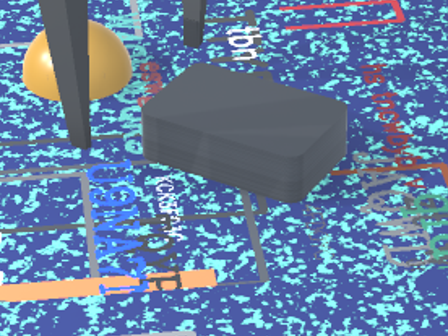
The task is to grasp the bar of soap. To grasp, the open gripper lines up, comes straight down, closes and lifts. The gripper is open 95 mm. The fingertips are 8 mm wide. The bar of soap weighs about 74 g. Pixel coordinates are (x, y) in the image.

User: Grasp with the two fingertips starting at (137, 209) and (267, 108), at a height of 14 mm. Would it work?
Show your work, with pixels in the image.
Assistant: Way in: a finger hits the bar of soap at (275, 92).
Answer: No
